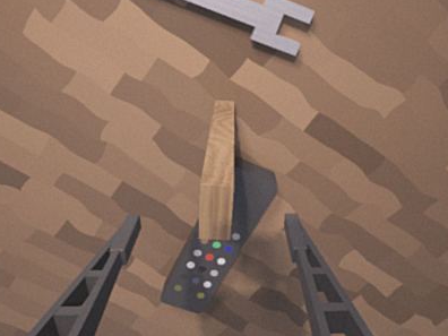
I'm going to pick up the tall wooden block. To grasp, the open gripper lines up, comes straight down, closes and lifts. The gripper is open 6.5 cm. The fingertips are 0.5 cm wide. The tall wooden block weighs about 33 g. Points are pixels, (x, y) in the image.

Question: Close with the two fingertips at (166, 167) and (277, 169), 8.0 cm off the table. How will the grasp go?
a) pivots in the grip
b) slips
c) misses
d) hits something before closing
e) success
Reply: e
